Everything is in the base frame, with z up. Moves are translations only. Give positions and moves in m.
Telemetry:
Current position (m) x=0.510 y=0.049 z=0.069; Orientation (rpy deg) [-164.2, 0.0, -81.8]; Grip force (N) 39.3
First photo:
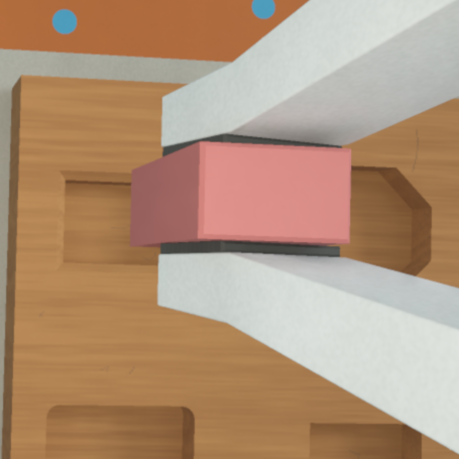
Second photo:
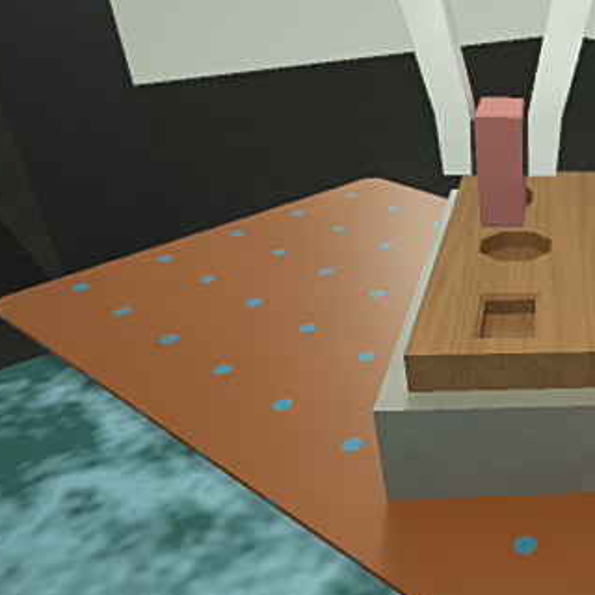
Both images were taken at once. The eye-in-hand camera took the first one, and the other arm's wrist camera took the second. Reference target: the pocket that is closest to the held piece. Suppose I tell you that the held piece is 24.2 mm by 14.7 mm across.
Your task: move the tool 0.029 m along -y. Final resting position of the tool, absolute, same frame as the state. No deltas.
x=0.510 y=0.020 z=0.069
